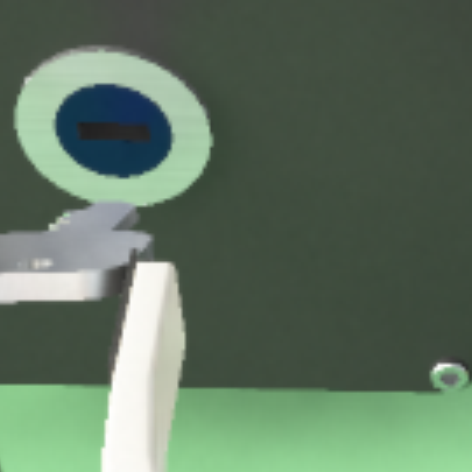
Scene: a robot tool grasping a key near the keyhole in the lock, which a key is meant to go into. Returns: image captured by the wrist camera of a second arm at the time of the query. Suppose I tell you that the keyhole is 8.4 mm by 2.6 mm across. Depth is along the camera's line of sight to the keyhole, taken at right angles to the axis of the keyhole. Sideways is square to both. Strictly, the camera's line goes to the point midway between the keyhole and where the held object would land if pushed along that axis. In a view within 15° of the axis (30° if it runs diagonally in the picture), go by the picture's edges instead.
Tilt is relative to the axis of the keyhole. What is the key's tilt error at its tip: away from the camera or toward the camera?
The tip is off by 25° away from the camera.
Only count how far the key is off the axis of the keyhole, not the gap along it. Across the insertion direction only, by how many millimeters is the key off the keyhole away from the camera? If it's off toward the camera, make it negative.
+6.0 mm
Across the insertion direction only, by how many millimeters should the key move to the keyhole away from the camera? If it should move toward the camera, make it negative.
-6.0 mm
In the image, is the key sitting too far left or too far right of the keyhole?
Right
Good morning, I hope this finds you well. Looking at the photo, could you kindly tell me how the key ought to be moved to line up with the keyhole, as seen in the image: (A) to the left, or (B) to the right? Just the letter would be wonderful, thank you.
A
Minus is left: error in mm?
1.7 mm
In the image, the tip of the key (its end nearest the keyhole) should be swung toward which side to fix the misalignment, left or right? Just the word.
left
